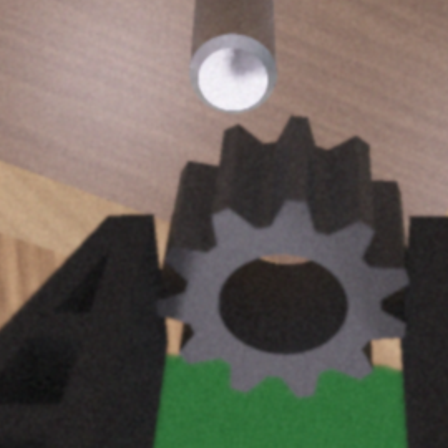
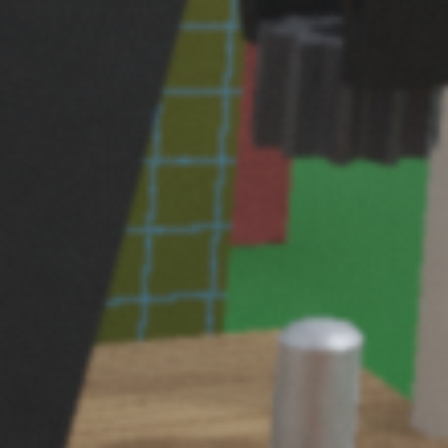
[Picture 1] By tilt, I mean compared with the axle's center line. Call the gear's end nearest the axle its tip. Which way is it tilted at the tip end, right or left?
right
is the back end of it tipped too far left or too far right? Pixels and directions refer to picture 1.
left
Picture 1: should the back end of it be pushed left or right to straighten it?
right
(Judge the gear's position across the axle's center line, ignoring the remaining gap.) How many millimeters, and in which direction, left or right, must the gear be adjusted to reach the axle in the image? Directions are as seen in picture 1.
6.4 mm, left
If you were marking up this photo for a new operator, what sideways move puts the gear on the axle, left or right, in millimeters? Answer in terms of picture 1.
Left, 6.4 mm
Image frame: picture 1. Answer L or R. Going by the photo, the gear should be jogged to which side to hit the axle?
L
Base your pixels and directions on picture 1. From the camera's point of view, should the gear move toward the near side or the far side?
Toward the near side.
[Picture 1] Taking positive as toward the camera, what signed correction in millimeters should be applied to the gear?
+4.9 mm
